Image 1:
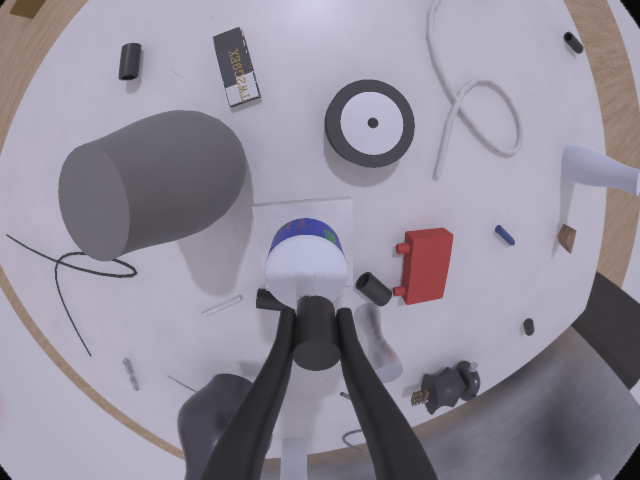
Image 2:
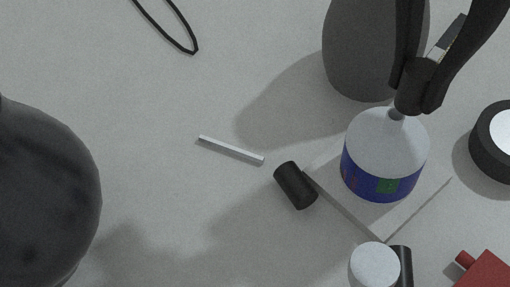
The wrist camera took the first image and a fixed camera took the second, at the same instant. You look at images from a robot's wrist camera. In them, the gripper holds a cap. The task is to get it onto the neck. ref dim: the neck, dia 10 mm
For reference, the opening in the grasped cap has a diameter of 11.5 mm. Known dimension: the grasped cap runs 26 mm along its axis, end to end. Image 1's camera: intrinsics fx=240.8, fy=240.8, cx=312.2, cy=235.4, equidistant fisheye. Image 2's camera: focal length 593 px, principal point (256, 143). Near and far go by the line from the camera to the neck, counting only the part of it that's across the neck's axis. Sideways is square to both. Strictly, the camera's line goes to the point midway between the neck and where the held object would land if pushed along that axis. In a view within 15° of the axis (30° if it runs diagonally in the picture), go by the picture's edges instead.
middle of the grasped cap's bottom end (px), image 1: (315, 311)
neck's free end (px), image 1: (306, 303)
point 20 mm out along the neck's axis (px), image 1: (307, 333)
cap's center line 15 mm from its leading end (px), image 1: (316, 334)
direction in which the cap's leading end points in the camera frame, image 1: [0.00, -0.33, 0.95]
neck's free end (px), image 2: (396, 114)
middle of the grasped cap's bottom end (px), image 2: (409, 104)
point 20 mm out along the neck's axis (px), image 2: (403, 90)
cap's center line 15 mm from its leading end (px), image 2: (416, 84)
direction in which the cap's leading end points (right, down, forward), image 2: [-0.01, 0.60, 0.80]
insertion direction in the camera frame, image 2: [0.01, 0.56, 0.83]
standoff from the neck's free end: 9.7 mm
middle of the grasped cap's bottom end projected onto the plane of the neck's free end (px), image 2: (405, 116)
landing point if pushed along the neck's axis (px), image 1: (314, 297)
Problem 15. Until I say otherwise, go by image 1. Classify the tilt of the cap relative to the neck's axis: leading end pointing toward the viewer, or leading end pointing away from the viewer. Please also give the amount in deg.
3° away
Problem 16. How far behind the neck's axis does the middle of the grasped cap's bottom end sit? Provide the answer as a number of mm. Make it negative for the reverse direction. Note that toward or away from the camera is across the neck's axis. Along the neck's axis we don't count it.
-3.1
